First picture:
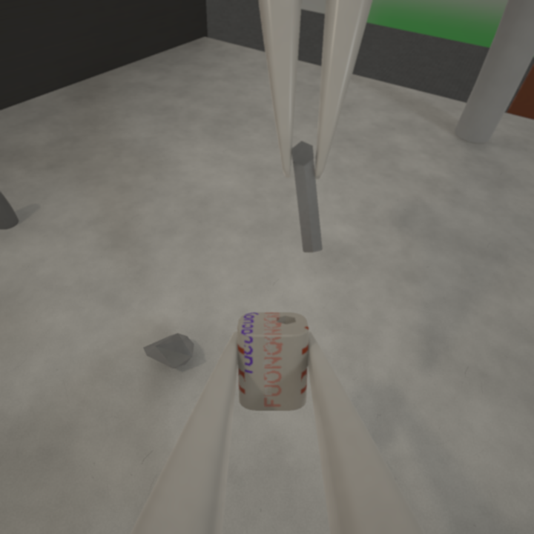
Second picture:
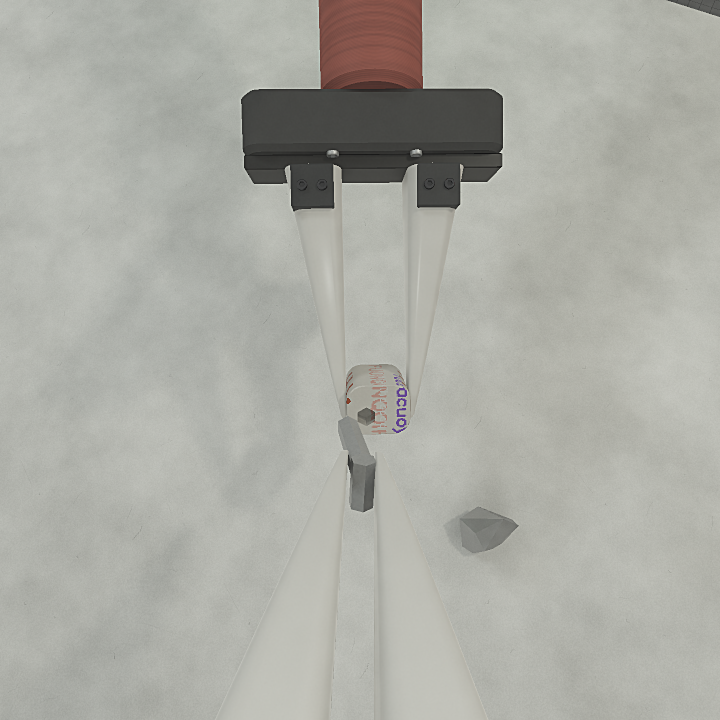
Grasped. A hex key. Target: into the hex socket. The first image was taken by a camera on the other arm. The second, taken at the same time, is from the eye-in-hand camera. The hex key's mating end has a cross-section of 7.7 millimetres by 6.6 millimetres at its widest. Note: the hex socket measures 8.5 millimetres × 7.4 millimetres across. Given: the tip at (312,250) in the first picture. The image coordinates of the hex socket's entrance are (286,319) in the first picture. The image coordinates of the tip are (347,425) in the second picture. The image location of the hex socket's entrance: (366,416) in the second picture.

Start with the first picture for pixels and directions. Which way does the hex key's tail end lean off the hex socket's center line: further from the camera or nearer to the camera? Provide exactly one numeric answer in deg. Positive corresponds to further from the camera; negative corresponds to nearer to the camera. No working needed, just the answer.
1
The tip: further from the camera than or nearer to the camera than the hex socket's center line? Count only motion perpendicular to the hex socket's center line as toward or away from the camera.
Nearer
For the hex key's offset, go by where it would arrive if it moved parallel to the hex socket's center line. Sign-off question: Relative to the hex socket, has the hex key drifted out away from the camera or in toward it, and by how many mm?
In toward the camera, 8.6 mm
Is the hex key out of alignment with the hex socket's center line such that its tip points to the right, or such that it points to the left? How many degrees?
8 degrees right
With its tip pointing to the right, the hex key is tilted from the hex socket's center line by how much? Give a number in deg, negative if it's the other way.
8
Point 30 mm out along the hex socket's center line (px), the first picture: (287,245)
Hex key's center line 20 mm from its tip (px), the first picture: (306,192)
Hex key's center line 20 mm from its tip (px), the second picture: (356,451)
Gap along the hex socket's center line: 30.0 mm
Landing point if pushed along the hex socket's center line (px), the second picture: (346,396)
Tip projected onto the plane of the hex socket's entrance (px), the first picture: (309,330)
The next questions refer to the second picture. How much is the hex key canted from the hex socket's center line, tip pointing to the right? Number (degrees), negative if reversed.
-7
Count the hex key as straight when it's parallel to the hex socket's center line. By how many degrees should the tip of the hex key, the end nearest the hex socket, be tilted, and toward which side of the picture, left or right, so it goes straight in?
7° to the right
